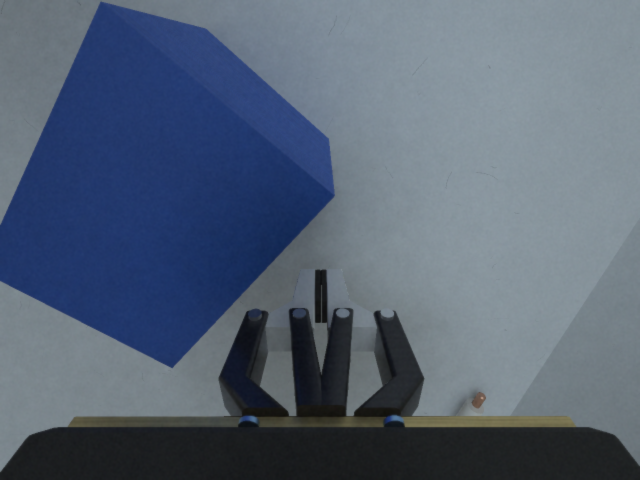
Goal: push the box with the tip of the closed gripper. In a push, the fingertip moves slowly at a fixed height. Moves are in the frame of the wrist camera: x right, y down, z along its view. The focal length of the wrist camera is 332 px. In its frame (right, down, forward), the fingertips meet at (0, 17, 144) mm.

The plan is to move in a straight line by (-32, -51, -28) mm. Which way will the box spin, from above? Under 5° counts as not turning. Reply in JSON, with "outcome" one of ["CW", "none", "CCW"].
{"outcome": "CCW"}

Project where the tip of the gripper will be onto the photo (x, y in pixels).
(229, 144)

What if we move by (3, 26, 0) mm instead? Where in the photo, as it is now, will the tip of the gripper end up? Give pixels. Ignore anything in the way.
(327, 341)
